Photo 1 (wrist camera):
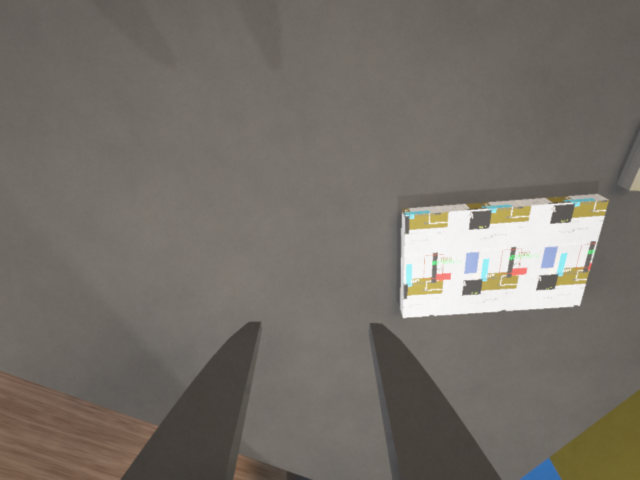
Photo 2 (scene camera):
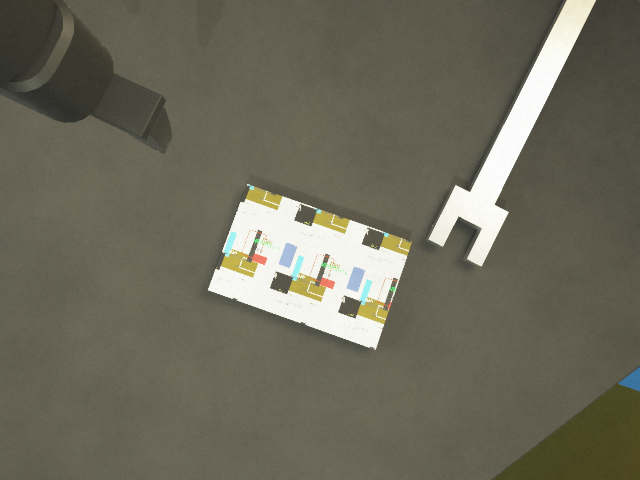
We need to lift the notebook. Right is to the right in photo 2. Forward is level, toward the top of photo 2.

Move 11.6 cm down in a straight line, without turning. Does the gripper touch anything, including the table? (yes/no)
yes
